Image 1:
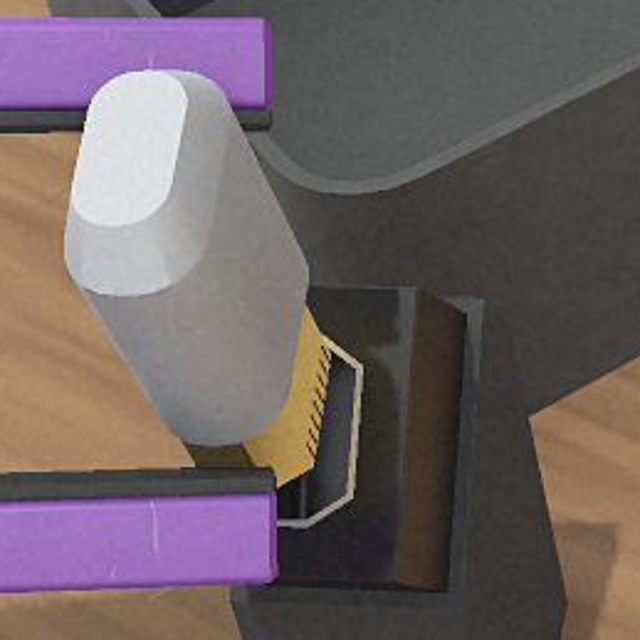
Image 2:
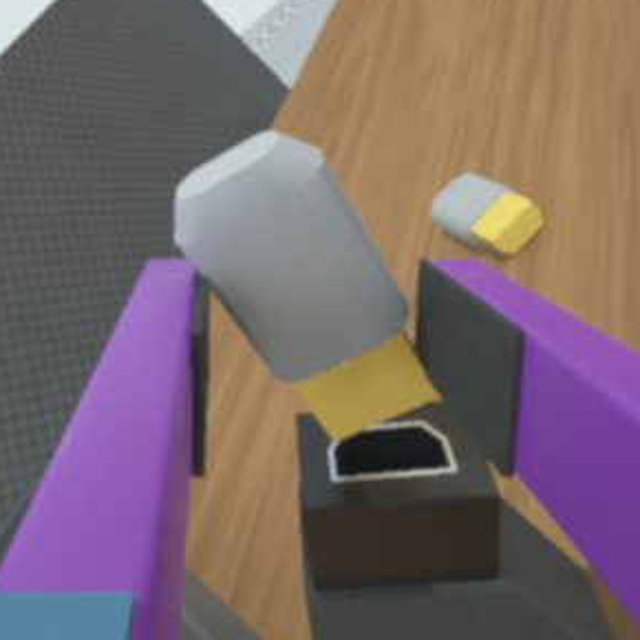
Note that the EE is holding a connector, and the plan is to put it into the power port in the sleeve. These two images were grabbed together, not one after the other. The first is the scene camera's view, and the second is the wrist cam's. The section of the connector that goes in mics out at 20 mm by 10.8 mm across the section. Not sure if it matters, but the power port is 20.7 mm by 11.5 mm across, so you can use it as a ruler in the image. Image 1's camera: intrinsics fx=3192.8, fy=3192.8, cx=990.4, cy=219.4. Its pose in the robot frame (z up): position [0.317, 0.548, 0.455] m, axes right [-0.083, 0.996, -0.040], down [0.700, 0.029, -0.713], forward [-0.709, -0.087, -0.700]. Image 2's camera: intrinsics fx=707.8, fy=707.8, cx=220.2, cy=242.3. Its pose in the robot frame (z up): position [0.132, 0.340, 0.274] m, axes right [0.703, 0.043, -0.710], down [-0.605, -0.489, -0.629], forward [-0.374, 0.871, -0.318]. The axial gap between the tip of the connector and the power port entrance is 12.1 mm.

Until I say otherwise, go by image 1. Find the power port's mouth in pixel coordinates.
[302, 430]
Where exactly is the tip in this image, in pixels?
[275, 412]
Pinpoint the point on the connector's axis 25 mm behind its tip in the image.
[212, 297]
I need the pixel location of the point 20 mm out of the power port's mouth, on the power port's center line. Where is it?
[248, 411]
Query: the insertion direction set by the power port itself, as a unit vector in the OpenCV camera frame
[0.08, 0.17, 0.98]
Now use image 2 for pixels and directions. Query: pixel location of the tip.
[380, 399]
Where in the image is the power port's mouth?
[388, 449]
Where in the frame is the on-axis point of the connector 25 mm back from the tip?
[315, 301]
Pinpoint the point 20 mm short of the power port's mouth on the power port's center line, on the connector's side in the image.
[382, 366]
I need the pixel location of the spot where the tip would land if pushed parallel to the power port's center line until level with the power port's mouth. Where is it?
[383, 448]
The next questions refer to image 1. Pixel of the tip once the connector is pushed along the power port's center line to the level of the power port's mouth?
[307, 423]
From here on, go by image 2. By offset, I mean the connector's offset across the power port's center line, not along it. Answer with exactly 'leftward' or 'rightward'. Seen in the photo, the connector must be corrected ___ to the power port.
rightward
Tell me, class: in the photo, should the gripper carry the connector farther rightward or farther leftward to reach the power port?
It should carry it farther rightward.
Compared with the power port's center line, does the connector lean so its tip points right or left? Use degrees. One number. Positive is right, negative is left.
22
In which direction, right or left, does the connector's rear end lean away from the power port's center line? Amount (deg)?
22° left
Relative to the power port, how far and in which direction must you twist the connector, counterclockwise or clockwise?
Twist it 2° clockwise.
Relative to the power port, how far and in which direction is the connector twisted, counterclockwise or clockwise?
It's twisted 2° counterclockwise.
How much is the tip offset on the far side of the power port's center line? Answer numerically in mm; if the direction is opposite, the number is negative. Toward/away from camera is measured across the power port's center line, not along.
0
